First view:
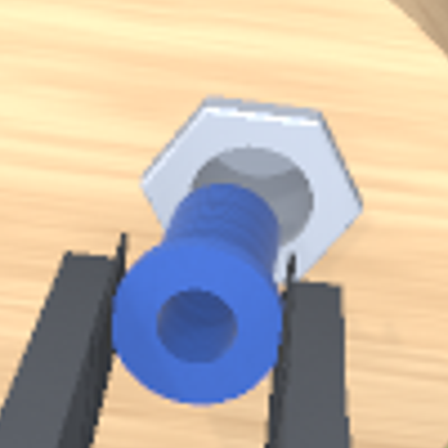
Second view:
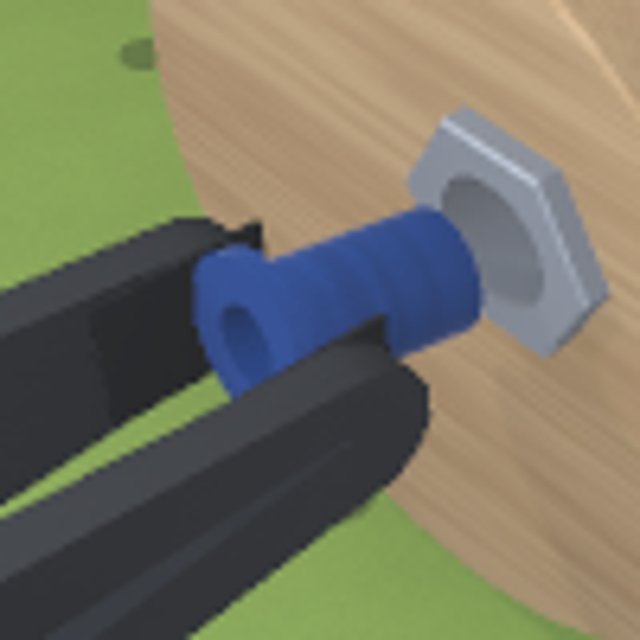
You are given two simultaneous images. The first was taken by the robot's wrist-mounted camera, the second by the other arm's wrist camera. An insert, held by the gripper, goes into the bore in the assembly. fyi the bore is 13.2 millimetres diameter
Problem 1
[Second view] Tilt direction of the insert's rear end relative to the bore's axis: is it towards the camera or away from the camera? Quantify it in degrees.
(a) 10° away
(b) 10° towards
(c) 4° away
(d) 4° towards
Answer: d

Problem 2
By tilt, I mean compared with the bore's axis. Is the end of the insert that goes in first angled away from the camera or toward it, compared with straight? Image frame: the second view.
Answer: away

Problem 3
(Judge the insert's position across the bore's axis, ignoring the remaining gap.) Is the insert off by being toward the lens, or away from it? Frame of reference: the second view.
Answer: Away from the lens, 3.0 mm.

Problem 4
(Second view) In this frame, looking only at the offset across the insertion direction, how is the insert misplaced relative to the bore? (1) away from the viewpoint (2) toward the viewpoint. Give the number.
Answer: 1

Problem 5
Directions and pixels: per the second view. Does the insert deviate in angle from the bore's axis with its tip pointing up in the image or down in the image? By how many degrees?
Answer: Down, 8°
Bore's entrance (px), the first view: (251, 200)
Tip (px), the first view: (224, 236)
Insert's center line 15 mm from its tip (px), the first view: (202, 305)
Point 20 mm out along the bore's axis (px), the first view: (235, 318)
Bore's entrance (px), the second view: (491, 243)
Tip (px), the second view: (440, 269)
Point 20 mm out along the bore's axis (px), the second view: (303, 355)
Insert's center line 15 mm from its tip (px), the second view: (289, 328)
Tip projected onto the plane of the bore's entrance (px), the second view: (475, 248)
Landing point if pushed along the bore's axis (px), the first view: (227, 214)
